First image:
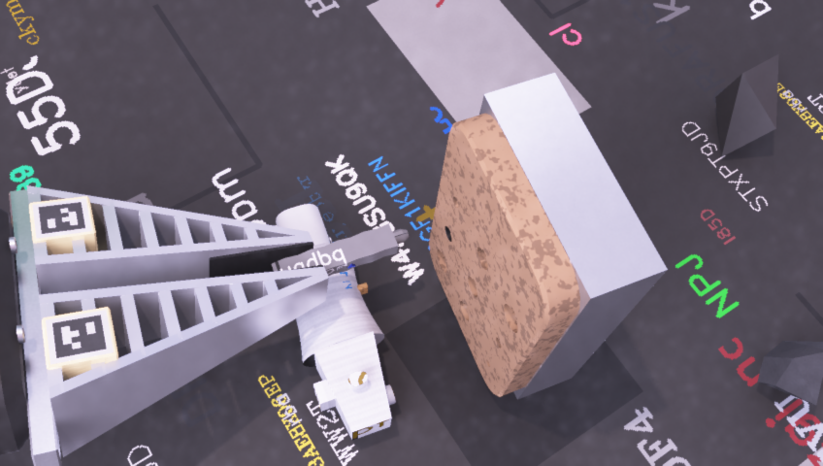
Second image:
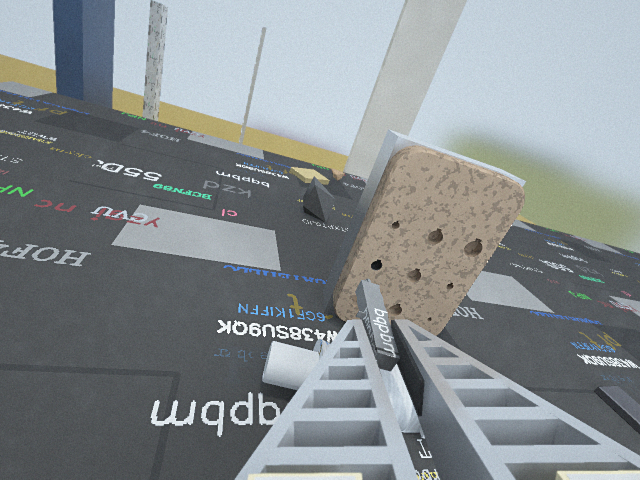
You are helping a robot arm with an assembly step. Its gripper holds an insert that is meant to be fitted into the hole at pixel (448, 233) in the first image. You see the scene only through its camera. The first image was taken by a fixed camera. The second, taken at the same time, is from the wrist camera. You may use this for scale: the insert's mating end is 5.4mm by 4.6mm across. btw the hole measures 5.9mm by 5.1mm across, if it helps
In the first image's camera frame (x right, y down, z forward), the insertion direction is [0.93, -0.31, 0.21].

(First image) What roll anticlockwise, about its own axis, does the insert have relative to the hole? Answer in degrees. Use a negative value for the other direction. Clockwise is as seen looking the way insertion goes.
-2
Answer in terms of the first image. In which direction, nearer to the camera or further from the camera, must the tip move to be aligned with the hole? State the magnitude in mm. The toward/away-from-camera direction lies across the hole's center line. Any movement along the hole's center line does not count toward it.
5.3 mm nearer
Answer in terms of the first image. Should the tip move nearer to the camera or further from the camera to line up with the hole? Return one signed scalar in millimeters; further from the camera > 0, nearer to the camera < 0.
-5.3
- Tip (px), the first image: (407,233)
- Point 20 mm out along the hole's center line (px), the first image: (391,253)
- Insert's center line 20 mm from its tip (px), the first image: (350,252)
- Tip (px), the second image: (365,281)
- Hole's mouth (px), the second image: (376,265)
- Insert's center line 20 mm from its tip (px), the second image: (372,310)
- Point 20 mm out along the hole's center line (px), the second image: (384,290)
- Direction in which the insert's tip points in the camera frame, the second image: [-0.01, -0.45, 0.89]
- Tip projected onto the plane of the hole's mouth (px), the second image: (362,267)
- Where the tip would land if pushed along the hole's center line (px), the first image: (440,222)
